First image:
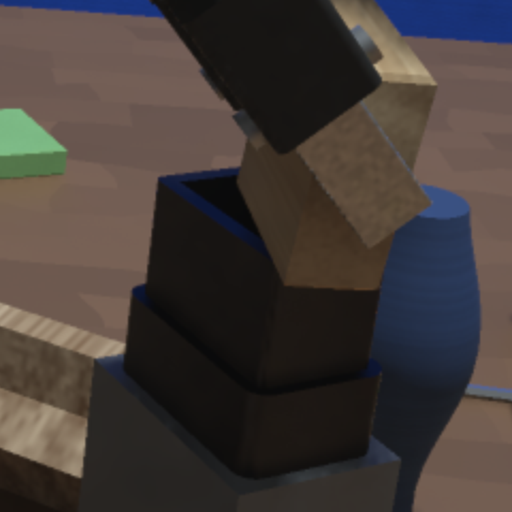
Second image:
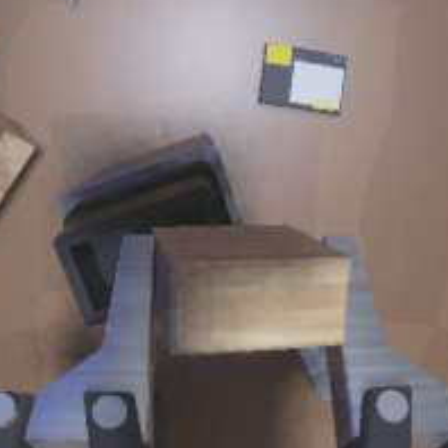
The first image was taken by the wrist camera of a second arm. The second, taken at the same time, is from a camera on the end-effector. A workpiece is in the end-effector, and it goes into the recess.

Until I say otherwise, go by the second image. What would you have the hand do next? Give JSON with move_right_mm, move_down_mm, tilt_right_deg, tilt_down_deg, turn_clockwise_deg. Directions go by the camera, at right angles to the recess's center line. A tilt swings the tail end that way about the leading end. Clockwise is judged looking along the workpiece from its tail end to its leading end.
{"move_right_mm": -14.1, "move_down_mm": 0.6, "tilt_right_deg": -8, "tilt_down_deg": 3, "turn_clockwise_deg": -19}
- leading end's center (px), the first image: [303, 238]
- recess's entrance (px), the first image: [268, 211]
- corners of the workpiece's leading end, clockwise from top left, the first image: [242, 190], [317, 195], [369, 290], [286, 286]
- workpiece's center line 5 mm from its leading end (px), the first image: [311, 207]
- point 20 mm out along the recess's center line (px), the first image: [287, 80]
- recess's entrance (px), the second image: [145, 258]
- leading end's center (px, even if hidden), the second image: [219, 259]
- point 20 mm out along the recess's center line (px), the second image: [136, 290]
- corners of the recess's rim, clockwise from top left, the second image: [68, 247], [199, 202], [222, 270], [94, 312]
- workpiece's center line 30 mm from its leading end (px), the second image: [261, 304]
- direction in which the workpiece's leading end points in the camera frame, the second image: [-0.12, -0.26, 0.96]
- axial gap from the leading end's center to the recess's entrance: 2.1 mm
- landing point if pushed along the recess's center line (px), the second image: [219, 256]
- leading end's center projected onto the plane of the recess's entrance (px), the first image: [300, 252]
